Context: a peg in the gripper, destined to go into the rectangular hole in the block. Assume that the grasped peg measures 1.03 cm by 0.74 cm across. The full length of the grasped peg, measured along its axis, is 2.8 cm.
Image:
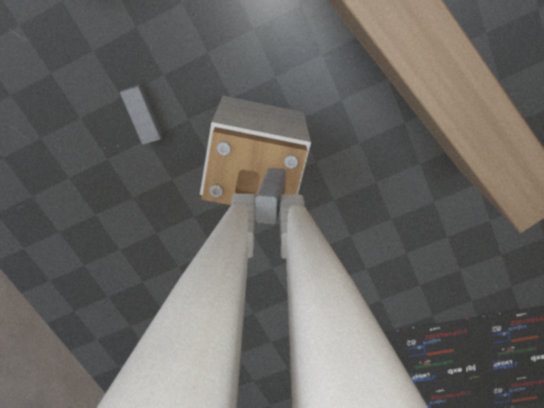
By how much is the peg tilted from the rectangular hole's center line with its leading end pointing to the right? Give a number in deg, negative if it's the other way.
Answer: +8
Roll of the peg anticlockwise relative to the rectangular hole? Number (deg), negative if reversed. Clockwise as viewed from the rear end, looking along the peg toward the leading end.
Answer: +11
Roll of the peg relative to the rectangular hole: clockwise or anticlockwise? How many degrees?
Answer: 11 degrees anticlockwise
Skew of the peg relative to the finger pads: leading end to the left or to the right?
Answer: Right
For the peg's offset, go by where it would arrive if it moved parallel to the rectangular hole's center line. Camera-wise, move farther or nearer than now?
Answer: Farther
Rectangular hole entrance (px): (247, 183)
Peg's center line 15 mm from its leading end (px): (271, 195)
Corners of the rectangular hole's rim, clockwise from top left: (239, 168), (260, 172), (255, 198), (234, 194)
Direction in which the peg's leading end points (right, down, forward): [0.14, -0.42, 0.90]
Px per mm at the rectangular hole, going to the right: 2.4
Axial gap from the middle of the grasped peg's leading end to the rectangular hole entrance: 10.0 mm
